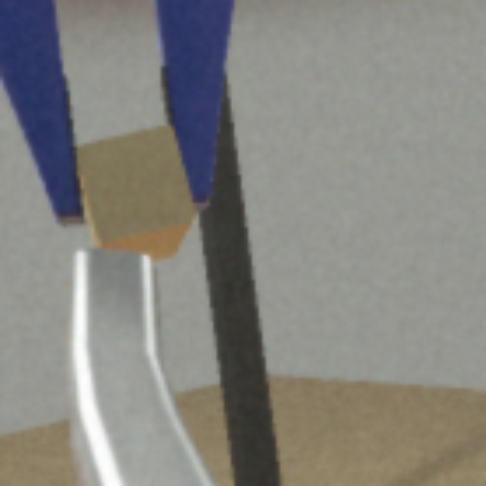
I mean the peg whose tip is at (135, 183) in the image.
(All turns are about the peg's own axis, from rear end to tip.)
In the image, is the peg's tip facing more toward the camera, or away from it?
Toward
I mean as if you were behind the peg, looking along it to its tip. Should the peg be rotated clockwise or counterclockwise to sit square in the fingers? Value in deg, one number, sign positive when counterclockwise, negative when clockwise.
7
